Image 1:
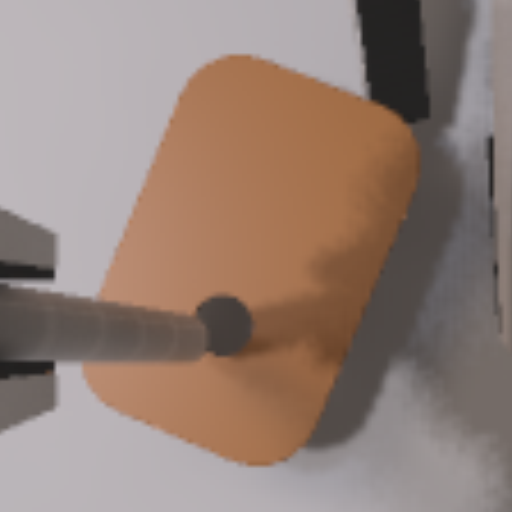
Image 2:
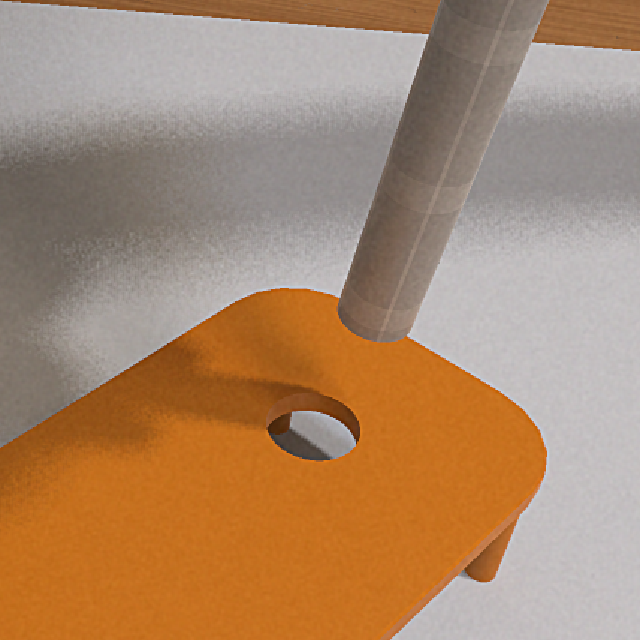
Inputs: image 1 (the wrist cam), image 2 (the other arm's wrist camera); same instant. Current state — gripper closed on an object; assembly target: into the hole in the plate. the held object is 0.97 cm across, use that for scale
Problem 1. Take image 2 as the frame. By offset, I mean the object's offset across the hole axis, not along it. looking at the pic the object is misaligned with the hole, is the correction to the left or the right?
to the left
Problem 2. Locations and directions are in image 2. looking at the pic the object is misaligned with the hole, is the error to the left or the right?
to the right
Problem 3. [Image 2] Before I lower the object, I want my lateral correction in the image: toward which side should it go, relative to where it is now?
The left.
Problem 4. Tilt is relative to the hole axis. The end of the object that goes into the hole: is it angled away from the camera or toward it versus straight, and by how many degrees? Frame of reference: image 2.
Away from the camera, 3°
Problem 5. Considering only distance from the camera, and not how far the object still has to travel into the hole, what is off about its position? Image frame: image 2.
It is too far from the camera
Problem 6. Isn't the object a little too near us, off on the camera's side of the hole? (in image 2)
No
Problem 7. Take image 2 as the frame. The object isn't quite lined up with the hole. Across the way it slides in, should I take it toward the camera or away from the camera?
toward
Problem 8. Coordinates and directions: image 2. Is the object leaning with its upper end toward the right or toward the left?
Its upper end is leaning toward the right.
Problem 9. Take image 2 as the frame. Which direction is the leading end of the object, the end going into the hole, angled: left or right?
left
